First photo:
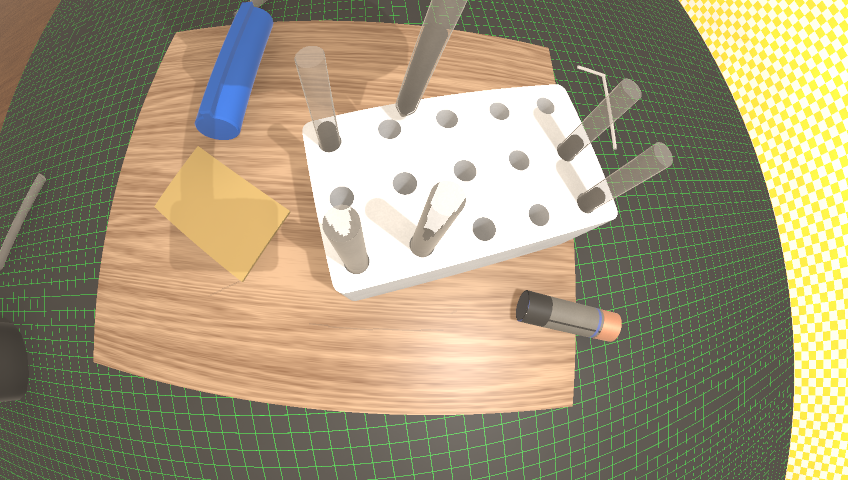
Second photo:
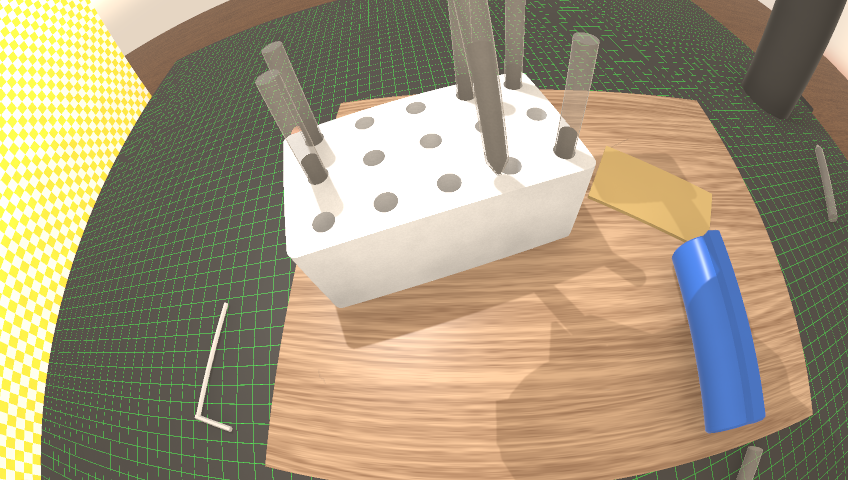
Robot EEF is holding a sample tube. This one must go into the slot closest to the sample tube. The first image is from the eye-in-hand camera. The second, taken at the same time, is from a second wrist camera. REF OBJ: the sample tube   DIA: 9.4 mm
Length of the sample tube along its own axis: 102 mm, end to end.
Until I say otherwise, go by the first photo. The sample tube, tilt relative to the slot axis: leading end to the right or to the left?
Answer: left

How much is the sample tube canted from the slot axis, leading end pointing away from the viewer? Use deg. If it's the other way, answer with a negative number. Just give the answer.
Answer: +3

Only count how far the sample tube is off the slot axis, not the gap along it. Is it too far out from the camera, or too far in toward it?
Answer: Too far out from the camera, 7 mm.
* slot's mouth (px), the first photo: (389, 129)
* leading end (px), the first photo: (402, 114)
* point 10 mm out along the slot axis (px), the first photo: (390, 117)
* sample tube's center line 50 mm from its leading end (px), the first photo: (430, 45)
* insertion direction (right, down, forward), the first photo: [-0.12, 0.22, 0.97]
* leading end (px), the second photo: (498, 173)
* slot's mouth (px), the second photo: (509, 165)
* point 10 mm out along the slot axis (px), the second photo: (511, 148)
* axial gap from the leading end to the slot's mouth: 2 mm
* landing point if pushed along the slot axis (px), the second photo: (498, 177)
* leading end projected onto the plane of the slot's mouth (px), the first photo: (402, 117)

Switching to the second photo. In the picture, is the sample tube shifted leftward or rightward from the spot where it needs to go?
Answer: It's shifted leftward.

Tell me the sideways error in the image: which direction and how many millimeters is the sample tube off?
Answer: Left, 4 mm
